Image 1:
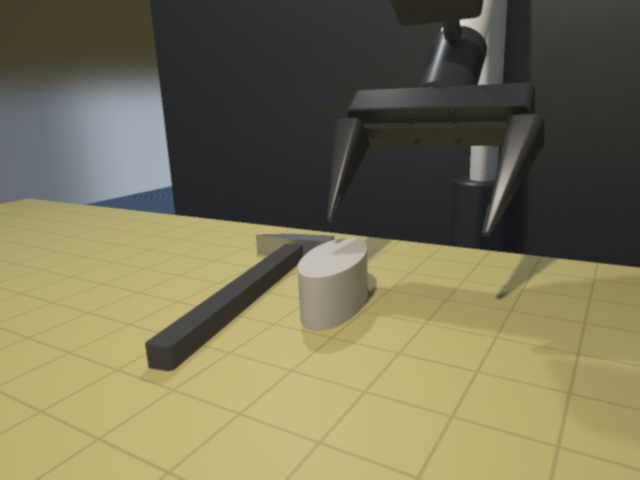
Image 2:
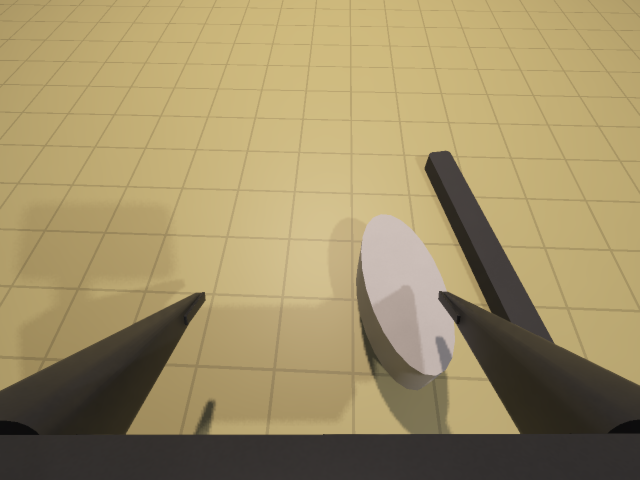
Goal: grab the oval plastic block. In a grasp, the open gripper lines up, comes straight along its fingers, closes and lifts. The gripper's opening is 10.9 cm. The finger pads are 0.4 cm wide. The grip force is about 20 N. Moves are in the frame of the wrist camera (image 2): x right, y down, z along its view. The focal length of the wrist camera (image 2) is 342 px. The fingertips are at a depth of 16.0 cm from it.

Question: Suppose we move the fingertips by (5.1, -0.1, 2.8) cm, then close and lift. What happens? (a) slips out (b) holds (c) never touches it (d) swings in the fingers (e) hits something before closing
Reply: b

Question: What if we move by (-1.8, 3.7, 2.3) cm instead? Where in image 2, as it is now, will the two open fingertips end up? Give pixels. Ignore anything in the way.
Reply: (185, 358) and (389, 357)

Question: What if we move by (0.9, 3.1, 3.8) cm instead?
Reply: (243, 337) and (431, 337)

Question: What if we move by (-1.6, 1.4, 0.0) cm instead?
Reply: (170, 324) and (403, 323)

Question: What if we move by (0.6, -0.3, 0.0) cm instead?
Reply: (218, 290) and (452, 289)

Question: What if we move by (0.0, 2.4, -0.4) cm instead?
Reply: (202, 349) and (441, 348)

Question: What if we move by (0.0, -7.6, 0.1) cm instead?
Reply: (206, 133) and (437, 132)

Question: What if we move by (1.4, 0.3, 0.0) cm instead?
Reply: (234, 302) and (467, 301)

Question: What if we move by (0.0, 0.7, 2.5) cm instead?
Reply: (221, 301) and (422, 301)
